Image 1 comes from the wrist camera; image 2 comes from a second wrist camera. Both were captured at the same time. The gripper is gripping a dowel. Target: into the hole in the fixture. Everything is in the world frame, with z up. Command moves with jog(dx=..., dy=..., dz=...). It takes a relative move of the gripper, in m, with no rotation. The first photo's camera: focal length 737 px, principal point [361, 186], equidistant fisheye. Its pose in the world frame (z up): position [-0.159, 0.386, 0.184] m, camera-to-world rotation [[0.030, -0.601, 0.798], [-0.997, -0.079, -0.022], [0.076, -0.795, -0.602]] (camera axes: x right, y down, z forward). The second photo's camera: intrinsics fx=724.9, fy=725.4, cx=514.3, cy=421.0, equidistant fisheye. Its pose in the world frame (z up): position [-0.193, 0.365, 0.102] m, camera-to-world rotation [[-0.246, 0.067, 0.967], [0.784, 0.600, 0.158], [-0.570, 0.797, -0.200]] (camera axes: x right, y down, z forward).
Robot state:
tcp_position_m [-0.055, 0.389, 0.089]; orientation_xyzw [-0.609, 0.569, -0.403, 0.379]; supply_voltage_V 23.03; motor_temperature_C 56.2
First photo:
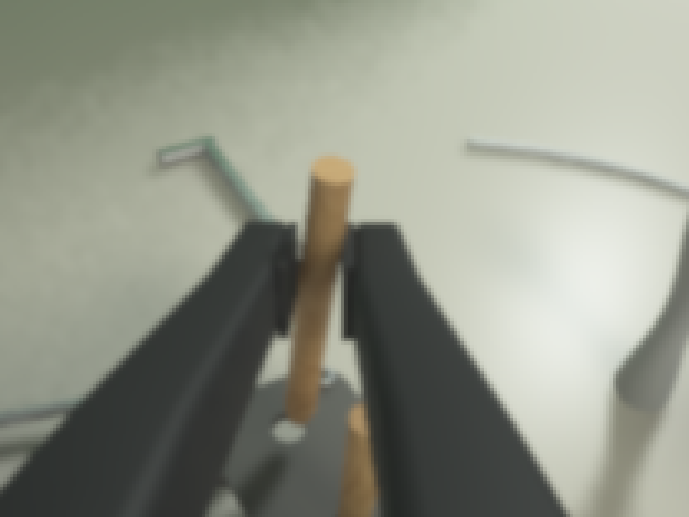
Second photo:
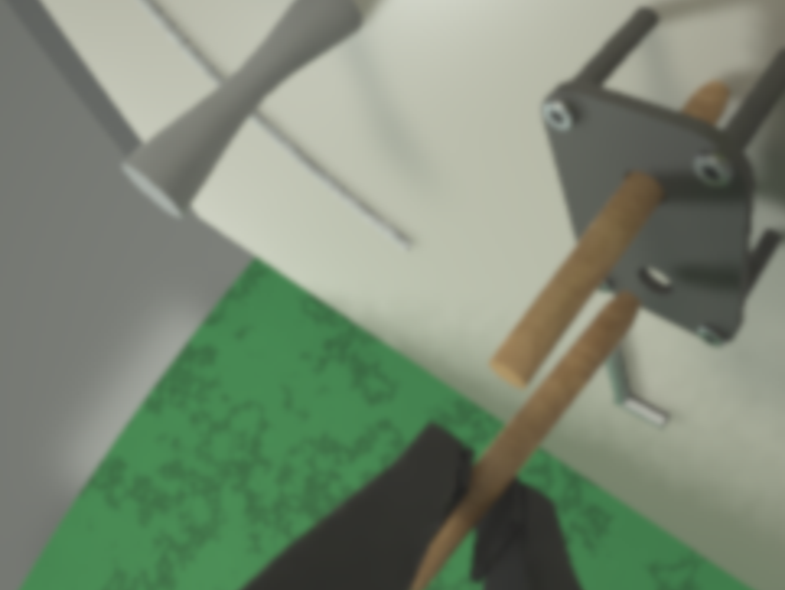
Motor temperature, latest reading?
56.2 C
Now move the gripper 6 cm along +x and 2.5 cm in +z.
jog(dx=0.060, dy=0.000, dz=0.025)
